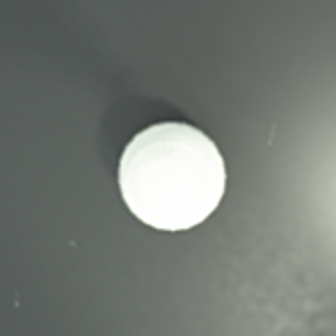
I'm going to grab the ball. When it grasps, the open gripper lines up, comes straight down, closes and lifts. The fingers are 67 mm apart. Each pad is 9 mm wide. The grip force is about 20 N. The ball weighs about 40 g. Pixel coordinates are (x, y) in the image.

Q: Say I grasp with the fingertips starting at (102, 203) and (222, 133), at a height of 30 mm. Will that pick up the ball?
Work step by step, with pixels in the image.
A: Way in: clear.
The fingers overlap it by 20 mm from their tips.
Width at the pads: 48 mm
Once gripped, the pads press on it about 10° from head-on.
Weight: about 40 g
Center of mass: (172, 176), 7 mm horizontally from the middle of where it's gripped
The pads can hold that.
Answer: Yes.
